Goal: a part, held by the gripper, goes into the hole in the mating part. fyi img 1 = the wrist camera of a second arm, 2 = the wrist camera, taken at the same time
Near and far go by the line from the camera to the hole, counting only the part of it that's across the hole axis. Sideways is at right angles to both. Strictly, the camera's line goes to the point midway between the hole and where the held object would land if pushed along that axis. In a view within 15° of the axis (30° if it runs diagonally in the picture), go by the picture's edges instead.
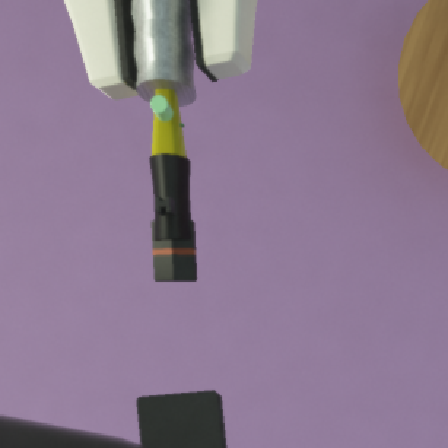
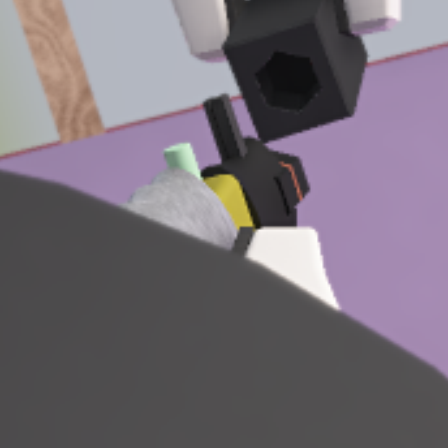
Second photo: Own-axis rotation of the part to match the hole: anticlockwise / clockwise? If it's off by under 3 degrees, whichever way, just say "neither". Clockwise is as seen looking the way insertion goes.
neither

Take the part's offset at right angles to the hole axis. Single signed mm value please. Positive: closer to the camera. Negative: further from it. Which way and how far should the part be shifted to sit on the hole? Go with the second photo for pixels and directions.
4

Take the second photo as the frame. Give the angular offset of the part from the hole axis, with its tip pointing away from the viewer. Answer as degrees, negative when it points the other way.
4.7

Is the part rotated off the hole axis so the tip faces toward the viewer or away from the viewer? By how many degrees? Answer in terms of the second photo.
Away, 4.7 degrees

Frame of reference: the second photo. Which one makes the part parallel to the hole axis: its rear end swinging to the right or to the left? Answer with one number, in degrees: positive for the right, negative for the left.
8.6
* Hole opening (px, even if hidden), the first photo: (180, 395)
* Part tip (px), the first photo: (176, 281)
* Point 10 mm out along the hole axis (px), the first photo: (174, 330)
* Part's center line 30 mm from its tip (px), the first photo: (166, 81)
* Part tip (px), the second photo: (277, 180)
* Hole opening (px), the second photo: (287, 82)
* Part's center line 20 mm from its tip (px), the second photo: (225, 234)
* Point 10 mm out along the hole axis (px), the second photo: (276, 111)
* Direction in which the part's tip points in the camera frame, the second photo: [0.16, -0.24, 0.96]
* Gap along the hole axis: 18 mm
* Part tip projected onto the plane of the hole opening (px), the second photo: (298, 121)
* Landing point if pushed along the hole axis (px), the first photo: (187, 396)

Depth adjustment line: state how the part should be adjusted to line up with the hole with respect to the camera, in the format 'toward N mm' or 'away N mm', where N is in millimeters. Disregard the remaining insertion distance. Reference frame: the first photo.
toward 5 mm

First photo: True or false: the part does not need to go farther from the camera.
True
